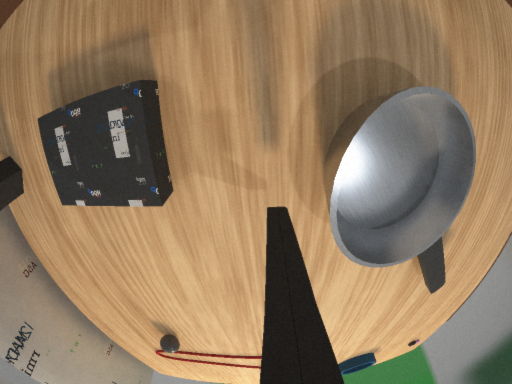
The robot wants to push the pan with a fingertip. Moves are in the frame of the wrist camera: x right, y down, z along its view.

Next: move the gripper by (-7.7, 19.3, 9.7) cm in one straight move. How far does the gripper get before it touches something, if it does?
All the way

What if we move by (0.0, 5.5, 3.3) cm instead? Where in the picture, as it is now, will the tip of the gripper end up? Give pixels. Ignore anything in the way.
(270, 279)

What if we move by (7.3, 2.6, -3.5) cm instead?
(422, 264)
